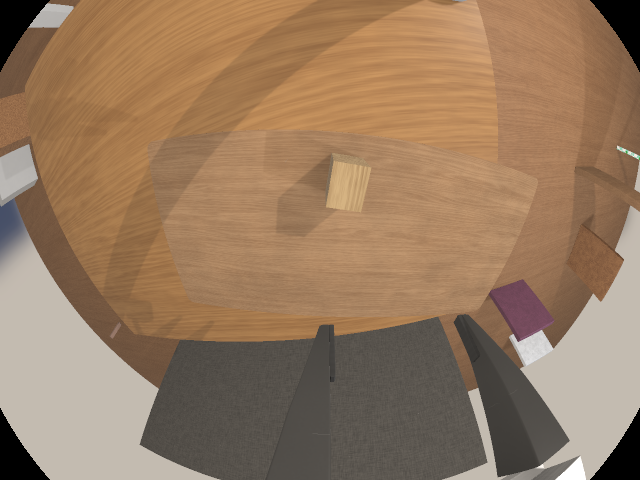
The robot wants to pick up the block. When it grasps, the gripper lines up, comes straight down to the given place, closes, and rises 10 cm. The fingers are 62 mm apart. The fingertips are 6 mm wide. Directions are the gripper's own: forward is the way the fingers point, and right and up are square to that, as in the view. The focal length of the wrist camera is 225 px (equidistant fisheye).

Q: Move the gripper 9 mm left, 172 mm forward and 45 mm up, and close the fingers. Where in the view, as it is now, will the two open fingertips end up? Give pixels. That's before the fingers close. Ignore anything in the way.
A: (319, 153) and (379, 155)

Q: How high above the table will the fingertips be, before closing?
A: 28 mm

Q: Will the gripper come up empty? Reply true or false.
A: true
